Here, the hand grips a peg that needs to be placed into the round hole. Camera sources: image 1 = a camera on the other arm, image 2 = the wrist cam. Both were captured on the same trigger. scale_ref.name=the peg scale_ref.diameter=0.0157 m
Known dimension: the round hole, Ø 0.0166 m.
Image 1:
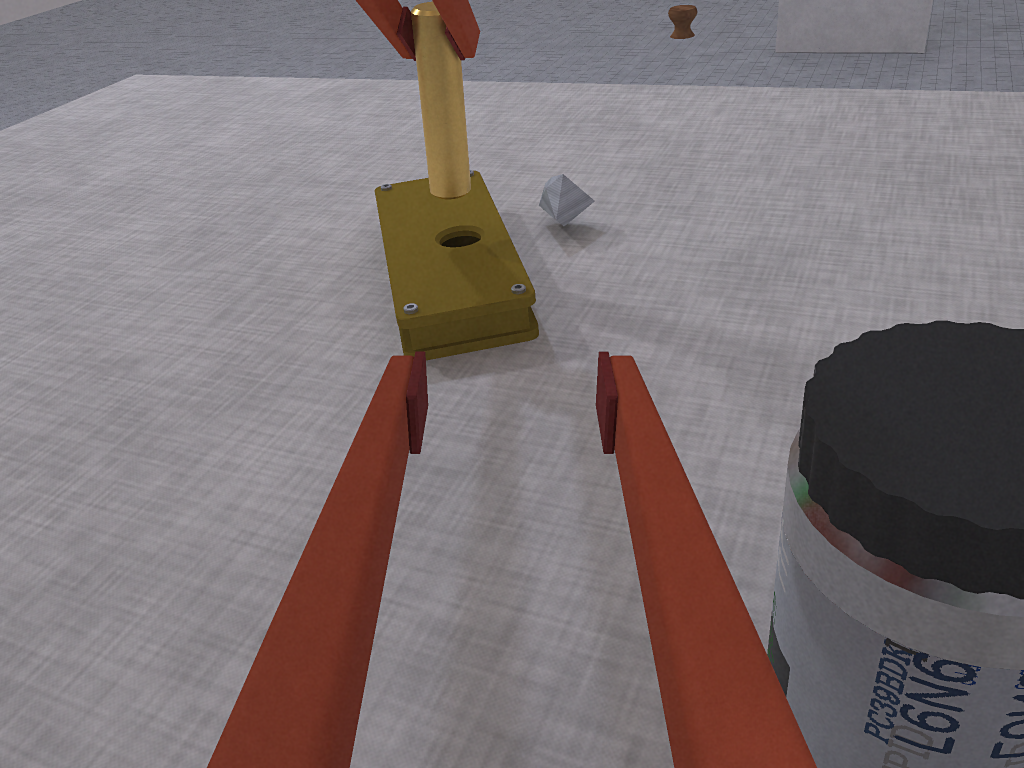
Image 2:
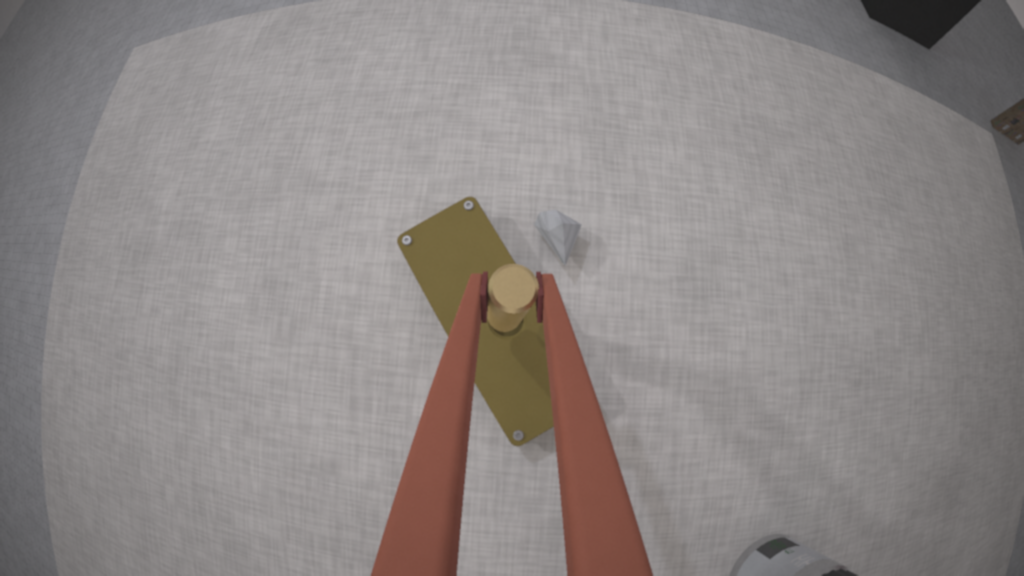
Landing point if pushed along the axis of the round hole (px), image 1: [457, 235]
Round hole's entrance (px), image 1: [459, 236]
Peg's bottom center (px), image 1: [450, 192]
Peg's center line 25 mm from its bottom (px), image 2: [507, 307]

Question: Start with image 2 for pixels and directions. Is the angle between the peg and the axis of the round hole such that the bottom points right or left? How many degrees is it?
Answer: 4 degrees left

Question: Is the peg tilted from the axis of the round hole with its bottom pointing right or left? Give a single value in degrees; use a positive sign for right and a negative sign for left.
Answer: -4
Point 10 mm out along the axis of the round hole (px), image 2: [506, 317]
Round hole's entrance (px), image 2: [507, 319]
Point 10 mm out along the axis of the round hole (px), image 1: [456, 212]
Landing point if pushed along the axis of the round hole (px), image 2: [505, 319]
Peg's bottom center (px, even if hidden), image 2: [504, 315]
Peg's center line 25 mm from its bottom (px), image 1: [444, 128]
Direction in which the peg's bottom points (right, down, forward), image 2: [-0.06, 0.19, 0.98]

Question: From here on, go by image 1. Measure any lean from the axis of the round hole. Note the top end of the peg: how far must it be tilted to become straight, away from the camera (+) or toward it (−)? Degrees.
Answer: 2°

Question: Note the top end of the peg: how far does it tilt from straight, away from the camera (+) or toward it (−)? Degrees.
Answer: -2°
